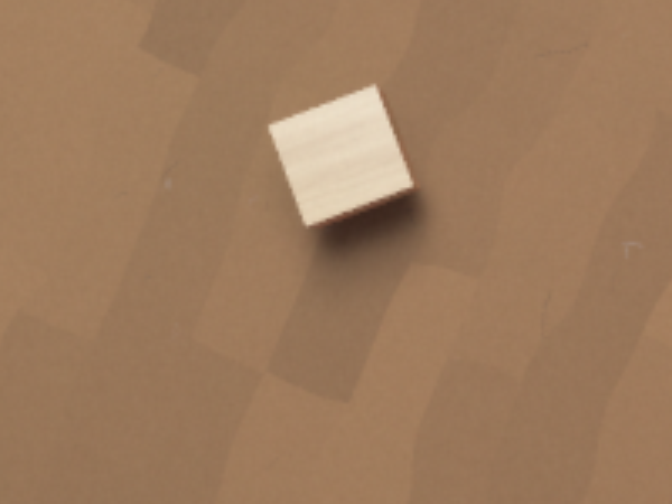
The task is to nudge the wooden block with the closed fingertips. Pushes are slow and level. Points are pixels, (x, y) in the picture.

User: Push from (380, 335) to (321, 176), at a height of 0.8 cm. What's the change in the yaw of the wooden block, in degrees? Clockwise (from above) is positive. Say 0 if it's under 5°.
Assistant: 53
